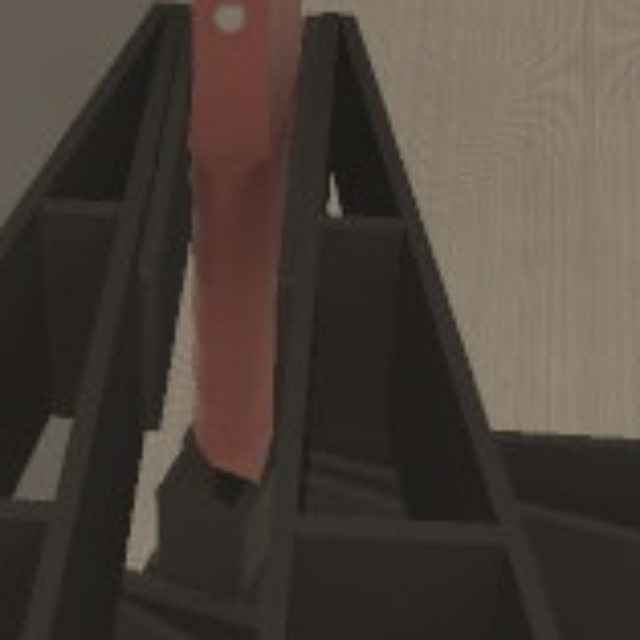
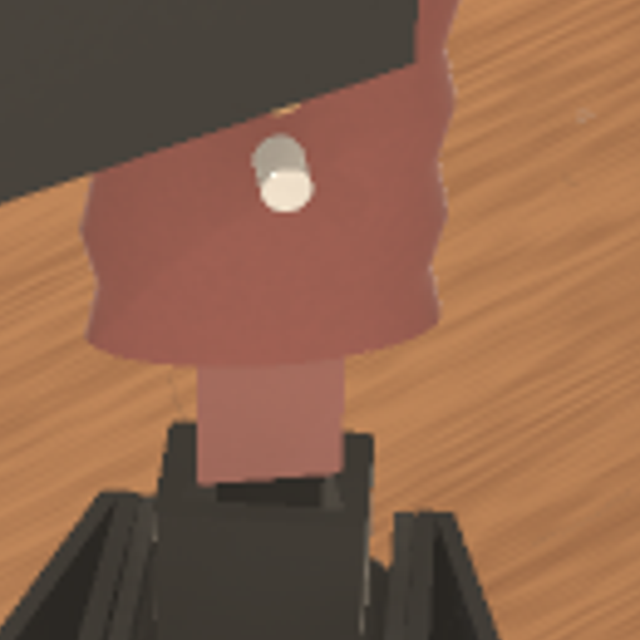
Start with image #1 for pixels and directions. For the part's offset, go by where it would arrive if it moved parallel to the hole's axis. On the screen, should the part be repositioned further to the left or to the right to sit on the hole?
It should be repositioned further to the left.
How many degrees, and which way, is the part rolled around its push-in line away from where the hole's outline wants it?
13° counterclockwise.
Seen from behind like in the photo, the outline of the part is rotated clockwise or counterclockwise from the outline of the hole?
counterclockwise
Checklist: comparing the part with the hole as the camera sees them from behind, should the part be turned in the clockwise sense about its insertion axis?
Yes
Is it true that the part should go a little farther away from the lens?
Yes
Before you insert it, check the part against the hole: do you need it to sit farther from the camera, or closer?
Farther
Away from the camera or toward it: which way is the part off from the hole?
toward
